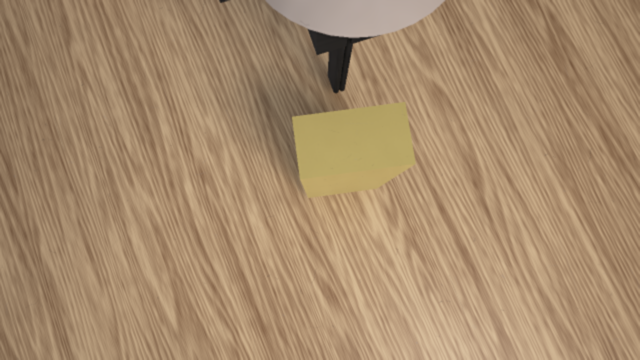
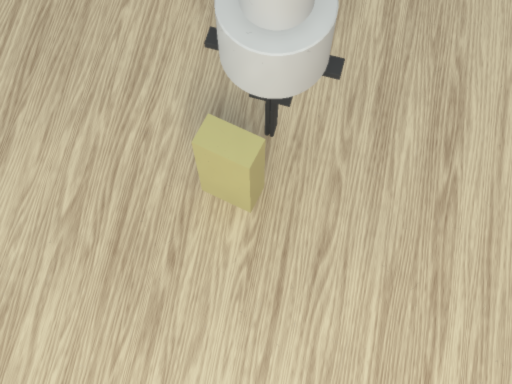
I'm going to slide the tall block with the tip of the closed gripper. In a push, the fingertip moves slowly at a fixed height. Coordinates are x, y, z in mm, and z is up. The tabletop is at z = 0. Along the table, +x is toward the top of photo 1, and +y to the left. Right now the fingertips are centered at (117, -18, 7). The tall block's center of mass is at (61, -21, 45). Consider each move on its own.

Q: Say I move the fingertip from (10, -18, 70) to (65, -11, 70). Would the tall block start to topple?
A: Yes

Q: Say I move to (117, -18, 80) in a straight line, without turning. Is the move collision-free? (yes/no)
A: yes

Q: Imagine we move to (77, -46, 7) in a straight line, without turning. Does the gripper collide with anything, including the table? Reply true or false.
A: true
